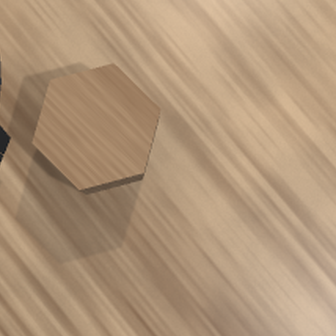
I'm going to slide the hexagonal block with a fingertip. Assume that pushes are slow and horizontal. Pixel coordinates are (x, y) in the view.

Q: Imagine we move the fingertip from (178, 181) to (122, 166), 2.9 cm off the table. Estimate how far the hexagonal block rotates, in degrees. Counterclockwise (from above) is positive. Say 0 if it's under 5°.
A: -11

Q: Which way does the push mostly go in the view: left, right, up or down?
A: left
